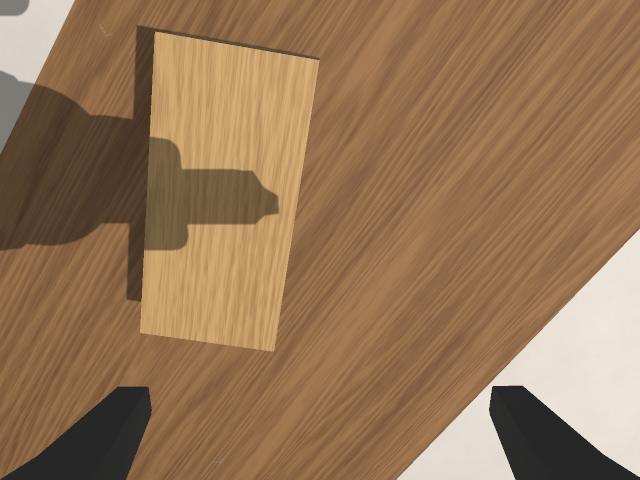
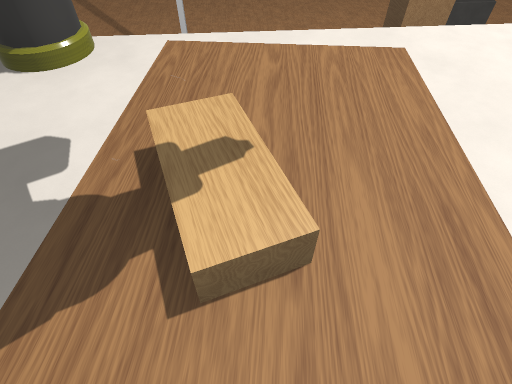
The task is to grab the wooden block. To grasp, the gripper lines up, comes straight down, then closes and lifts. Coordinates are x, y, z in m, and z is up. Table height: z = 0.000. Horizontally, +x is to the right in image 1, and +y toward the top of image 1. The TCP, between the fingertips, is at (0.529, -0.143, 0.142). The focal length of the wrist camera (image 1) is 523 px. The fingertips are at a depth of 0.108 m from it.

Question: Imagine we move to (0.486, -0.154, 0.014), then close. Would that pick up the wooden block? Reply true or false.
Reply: true

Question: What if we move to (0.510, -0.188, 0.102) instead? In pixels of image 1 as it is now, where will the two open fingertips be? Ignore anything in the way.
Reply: (144, 437) and (370, 436)

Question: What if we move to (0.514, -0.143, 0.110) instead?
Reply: (127, 321) and (393, 320)
